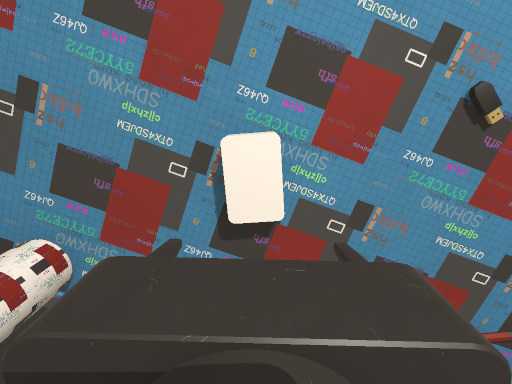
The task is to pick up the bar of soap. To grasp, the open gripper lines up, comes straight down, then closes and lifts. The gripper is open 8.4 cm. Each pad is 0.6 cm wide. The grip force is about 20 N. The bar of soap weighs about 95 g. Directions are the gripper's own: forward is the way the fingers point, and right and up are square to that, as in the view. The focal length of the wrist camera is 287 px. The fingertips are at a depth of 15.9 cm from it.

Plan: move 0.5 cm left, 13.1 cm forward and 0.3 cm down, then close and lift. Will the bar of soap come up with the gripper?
Yes.
